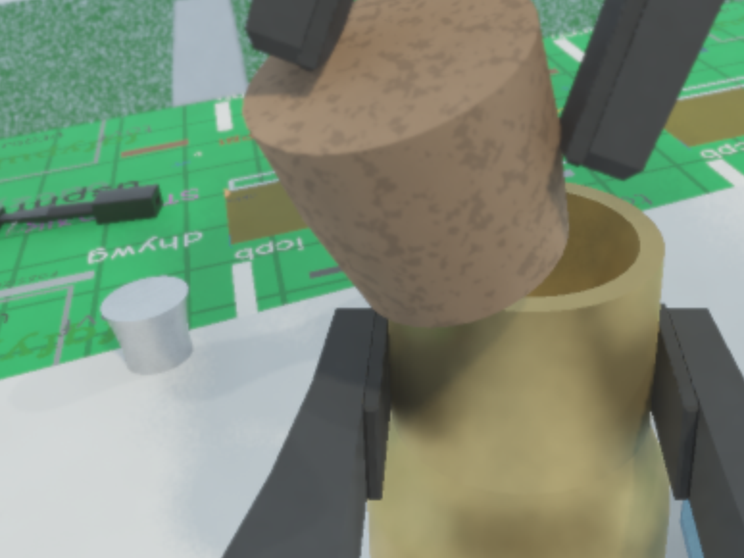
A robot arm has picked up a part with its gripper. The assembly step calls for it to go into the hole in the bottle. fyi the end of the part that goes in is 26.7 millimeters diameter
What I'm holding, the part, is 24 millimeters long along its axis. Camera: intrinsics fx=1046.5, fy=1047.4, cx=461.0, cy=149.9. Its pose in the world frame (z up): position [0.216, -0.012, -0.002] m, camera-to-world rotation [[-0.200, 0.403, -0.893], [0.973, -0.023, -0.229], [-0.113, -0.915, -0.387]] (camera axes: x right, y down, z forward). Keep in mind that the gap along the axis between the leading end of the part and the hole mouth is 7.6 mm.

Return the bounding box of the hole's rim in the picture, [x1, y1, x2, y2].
[410, 187, 639, 297]
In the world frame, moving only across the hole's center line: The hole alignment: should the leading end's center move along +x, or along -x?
-x
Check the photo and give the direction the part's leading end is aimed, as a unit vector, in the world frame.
[-0.24, 0.13, -0.96]
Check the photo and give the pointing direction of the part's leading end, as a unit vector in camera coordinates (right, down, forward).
[0.28, 0.78, 0.56]
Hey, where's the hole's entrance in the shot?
(524, 236)
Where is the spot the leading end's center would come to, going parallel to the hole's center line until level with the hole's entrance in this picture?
(461, 308)
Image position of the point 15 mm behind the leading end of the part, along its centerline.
(417, 131)
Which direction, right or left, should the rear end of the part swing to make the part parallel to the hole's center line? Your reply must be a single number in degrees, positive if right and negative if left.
+16.1
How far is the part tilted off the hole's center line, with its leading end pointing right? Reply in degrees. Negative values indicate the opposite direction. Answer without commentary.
+16.1
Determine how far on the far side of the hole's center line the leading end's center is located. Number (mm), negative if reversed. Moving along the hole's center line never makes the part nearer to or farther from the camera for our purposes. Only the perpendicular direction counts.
-16.3
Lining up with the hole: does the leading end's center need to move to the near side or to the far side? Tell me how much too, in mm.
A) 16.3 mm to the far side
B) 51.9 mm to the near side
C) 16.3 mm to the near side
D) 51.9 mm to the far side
A
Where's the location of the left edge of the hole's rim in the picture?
(410, 234)
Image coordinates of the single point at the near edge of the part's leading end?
(464, 323)
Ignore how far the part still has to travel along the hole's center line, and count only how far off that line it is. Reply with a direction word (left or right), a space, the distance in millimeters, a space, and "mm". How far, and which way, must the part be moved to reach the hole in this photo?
right 7.1 mm
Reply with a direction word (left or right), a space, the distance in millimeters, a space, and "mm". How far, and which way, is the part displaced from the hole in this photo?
left 7.1 mm
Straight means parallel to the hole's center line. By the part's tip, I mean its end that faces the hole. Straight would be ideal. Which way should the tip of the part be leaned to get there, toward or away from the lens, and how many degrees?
Toward the lens, 12.7°
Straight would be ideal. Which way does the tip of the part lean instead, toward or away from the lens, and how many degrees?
Away from the lens, 12.7°
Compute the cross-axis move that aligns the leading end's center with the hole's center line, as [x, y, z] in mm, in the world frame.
[-17.3, 4.2, -0.7]
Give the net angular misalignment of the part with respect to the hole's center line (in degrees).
20.4°
